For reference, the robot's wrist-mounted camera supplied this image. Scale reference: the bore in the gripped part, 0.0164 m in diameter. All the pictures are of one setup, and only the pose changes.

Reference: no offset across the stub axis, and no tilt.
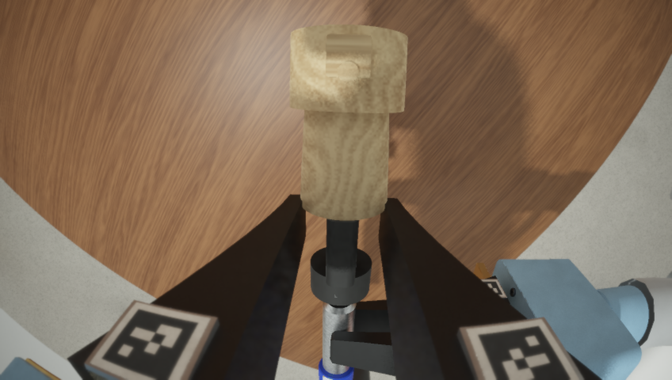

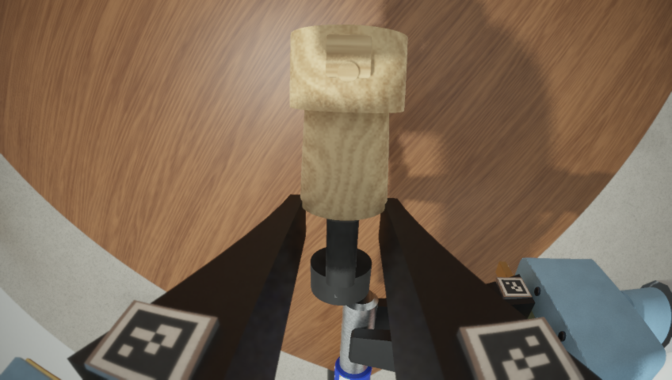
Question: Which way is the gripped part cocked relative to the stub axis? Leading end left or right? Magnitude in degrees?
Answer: 0°
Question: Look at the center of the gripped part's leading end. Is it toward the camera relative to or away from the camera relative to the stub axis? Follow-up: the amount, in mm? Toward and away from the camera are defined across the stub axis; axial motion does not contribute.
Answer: away, 3.3 mm
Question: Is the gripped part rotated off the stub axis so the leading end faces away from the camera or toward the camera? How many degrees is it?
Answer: 0°
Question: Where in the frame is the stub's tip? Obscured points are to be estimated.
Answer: (361, 295)
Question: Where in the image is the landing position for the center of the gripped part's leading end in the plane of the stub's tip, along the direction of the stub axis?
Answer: (339, 289)

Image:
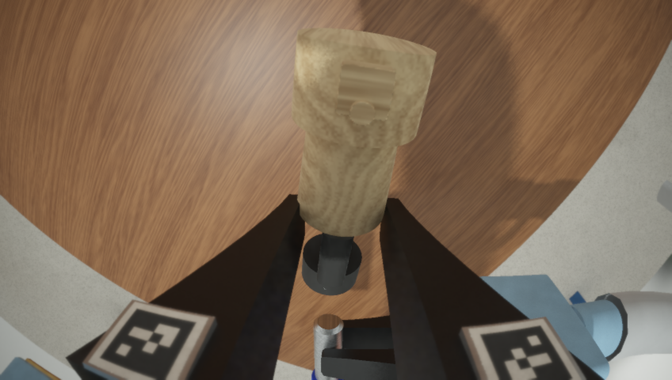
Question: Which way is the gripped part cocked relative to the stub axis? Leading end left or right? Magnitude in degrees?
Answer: left, 5°
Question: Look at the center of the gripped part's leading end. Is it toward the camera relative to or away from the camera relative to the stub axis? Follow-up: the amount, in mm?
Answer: away, 4.6 mm
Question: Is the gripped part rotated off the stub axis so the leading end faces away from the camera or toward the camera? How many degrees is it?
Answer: away, 15°
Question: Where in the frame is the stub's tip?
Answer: (328, 321)
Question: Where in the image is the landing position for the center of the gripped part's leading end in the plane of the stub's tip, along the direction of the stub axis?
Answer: (328, 315)
